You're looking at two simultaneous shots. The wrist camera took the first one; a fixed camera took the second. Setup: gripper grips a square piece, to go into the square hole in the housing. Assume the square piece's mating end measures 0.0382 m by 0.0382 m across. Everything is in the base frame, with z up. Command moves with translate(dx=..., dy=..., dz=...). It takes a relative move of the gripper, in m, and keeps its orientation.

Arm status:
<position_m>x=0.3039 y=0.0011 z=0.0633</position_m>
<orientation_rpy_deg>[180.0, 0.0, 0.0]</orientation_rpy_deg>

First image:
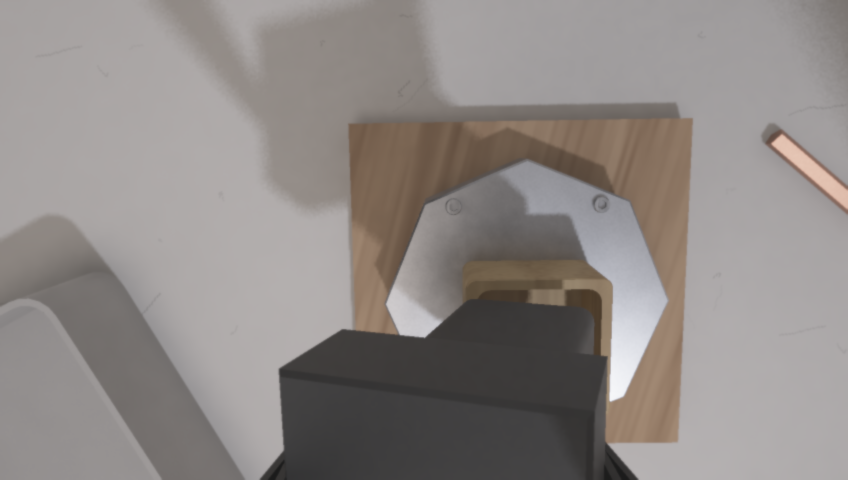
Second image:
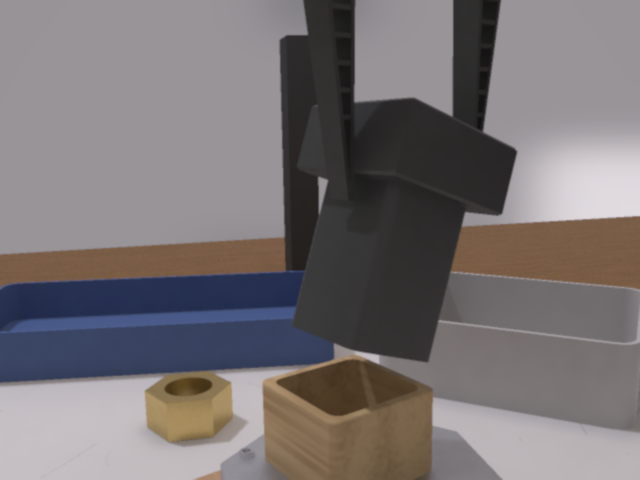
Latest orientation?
[180.0, 0.0, 0.0]
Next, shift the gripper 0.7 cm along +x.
translate(dx=0.0070, dy=0.0000, dz=0.0000)
